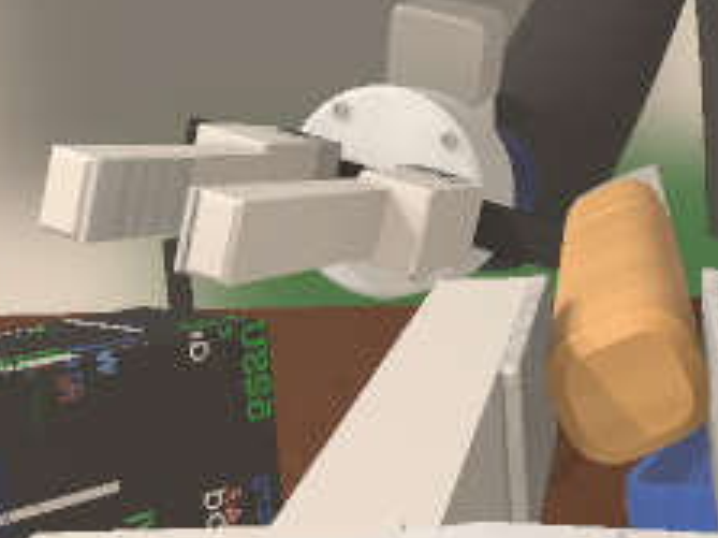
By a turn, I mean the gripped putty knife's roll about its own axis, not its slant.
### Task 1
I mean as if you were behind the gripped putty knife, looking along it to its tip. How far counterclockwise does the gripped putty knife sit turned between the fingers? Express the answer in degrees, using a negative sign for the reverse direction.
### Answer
22
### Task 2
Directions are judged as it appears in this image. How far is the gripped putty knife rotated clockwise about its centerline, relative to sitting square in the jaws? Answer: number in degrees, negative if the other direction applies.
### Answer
-22
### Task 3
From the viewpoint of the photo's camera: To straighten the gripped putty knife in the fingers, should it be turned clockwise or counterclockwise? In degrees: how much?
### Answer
22° clockwise
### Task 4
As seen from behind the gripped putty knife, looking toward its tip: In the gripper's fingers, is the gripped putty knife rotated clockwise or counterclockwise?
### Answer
counterclockwise
